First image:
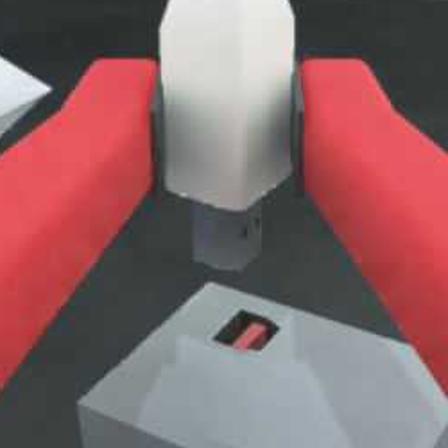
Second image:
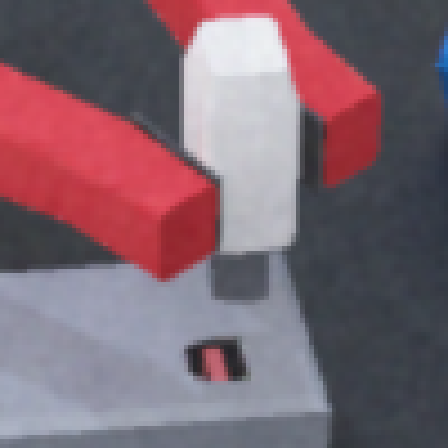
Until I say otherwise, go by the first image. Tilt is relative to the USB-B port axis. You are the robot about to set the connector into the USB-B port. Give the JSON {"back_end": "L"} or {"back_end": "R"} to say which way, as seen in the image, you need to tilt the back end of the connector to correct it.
{"back_end": "L"}

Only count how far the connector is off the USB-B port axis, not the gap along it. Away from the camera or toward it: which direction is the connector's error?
Away from the camera.

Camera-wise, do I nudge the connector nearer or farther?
nearer

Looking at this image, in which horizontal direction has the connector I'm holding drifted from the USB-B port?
To the left.

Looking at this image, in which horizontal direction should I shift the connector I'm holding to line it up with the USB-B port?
To the right.

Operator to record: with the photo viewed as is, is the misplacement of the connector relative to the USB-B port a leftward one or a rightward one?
Leftward
